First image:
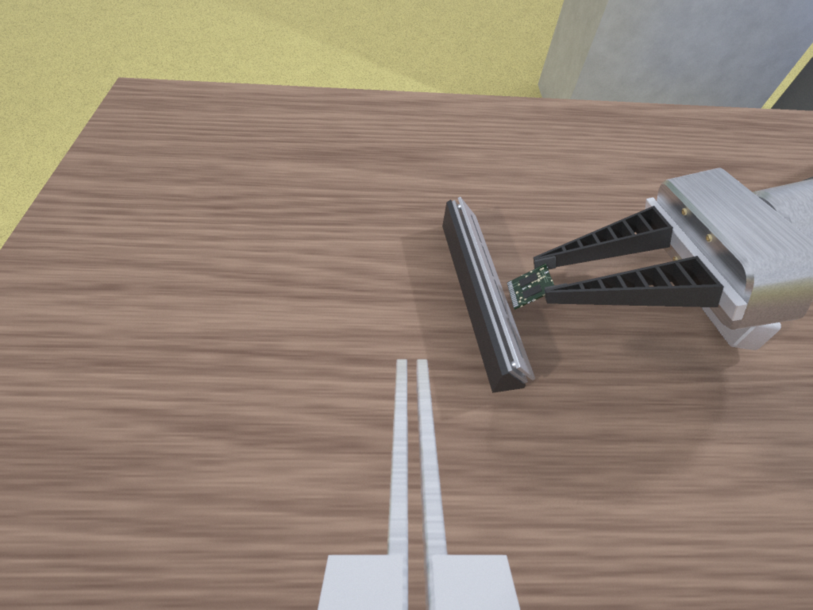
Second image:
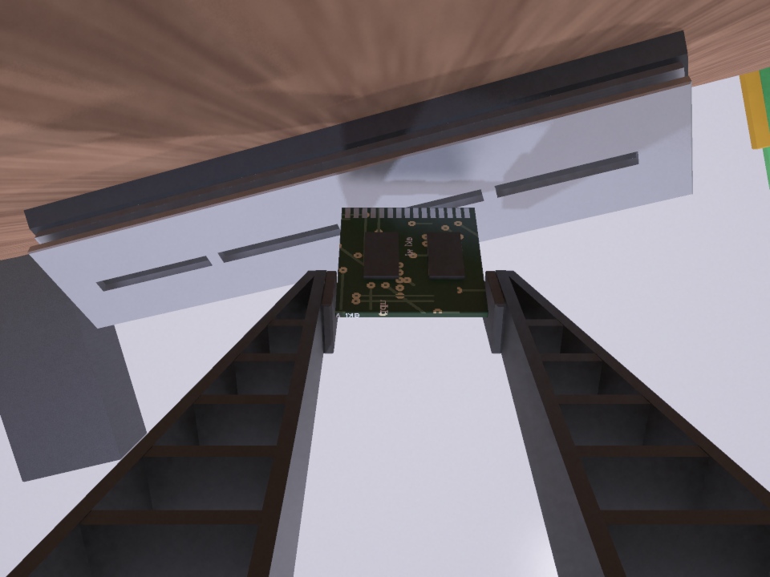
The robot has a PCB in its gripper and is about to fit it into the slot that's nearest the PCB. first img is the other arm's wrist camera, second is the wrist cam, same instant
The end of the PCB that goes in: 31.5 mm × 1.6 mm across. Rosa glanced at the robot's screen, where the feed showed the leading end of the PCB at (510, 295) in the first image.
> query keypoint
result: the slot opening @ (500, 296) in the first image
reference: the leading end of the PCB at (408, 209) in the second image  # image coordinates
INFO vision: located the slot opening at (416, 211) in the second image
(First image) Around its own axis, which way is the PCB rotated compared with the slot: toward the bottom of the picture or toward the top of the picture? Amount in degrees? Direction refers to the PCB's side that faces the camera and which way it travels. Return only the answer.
Up, 17 deg
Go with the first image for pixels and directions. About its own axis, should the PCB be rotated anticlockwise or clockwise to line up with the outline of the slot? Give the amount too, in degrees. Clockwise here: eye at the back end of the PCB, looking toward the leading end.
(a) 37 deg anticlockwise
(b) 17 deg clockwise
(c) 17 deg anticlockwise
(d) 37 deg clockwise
c
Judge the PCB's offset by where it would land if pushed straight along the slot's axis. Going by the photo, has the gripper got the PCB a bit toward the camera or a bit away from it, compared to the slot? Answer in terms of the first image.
A bit away from the camera, 6 mm.
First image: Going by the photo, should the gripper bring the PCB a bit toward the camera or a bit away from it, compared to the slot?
A bit toward the camera, 6 mm.
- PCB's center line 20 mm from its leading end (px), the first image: (534, 284)
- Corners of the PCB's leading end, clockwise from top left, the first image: (506, 282), (507, 283), (514, 309), (513, 308)
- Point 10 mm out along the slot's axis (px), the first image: (512, 290)
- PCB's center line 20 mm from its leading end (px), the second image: (410, 268)
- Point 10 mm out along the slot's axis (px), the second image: (417, 238)
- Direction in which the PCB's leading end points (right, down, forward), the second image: [0.00, -0.72, 0.69]
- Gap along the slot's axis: 6 mm
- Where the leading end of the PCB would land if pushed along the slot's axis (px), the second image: (407, 192)
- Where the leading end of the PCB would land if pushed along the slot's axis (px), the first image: (503, 299)
